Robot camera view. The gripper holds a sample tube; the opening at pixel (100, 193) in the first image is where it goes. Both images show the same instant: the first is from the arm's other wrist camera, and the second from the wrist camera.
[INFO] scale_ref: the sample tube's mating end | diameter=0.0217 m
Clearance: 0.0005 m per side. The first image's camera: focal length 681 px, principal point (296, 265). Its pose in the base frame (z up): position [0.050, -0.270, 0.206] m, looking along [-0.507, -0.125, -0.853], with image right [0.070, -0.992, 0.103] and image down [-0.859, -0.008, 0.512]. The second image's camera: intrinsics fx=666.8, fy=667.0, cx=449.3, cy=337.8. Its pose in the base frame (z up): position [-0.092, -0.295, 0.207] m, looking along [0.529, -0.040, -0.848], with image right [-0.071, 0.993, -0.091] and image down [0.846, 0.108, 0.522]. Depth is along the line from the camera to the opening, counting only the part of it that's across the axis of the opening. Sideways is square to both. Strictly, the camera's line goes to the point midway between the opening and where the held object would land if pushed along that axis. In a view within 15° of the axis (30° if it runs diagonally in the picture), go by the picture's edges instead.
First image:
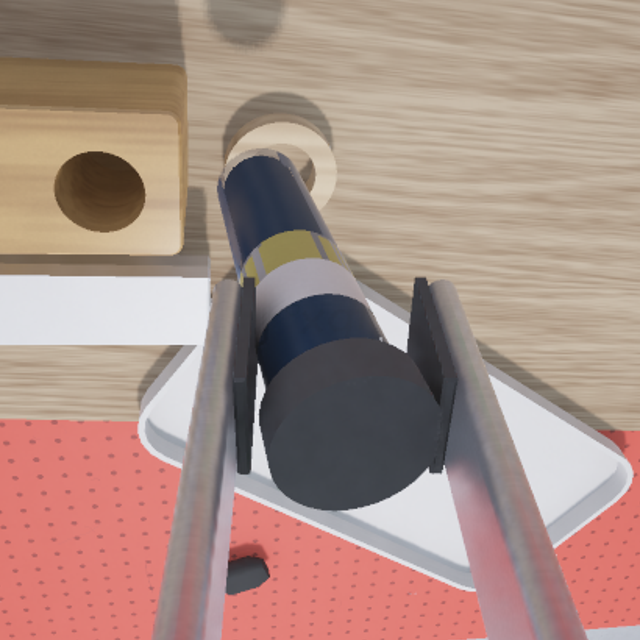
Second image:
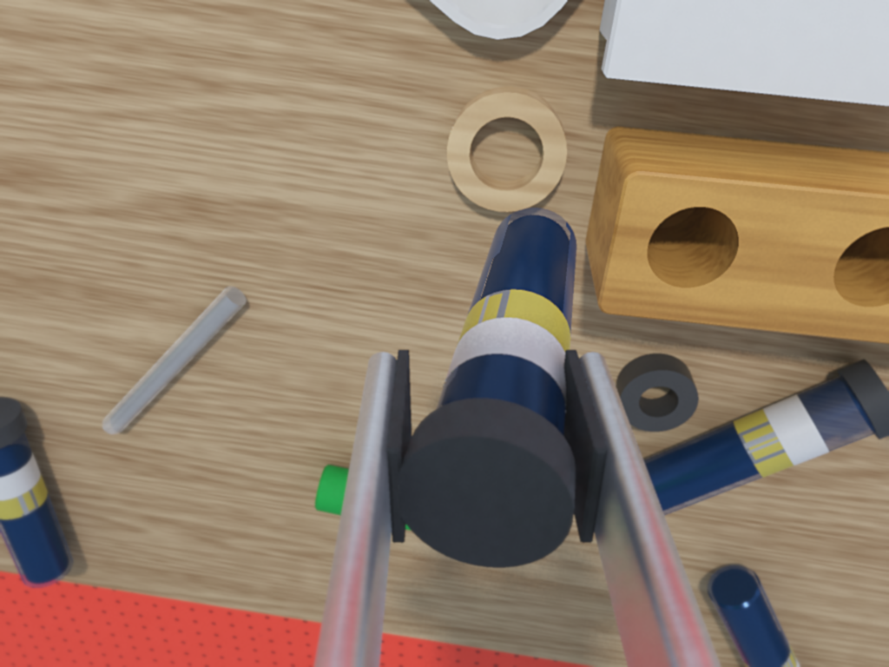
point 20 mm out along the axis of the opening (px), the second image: (711, 283)
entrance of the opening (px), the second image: (692, 248)
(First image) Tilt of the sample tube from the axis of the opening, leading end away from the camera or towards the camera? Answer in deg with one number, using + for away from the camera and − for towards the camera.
1
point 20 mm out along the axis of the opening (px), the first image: (87, 229)
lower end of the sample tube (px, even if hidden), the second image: (534, 245)
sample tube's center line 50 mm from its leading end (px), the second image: (514, 348)
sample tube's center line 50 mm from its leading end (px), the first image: (297, 289)
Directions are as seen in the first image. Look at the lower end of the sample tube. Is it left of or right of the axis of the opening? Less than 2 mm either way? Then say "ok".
right
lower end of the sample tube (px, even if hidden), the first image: (258, 186)
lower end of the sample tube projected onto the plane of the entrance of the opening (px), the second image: (534, 244)
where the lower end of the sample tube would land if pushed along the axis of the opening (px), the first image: (258, 185)
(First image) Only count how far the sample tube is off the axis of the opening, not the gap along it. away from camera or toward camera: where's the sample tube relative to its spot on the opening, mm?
toward camera, 7.5 mm
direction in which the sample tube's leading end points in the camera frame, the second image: [0.19, -0.52, 0.83]
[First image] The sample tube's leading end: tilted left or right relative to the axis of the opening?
left
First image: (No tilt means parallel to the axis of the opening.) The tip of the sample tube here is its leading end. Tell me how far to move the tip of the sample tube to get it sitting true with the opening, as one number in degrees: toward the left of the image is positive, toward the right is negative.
-5°
